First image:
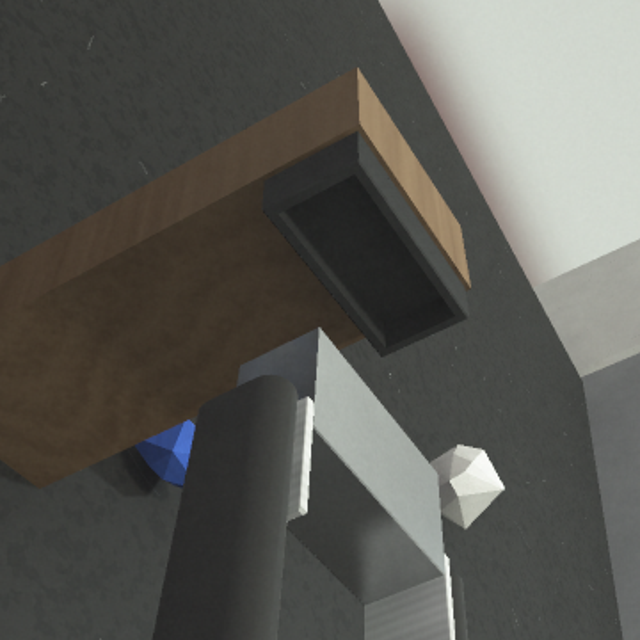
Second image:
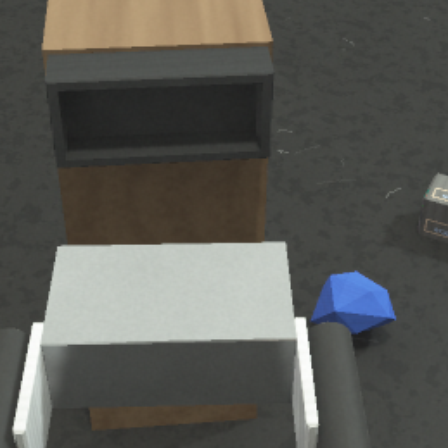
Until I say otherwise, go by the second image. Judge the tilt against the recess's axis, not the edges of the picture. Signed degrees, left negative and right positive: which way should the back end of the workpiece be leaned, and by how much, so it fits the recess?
+3.8°
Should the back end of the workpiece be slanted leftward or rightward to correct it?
It should be slanted rightward.
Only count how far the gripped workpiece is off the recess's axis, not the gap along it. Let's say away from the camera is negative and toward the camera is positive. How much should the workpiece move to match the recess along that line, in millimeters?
+7.1 mm
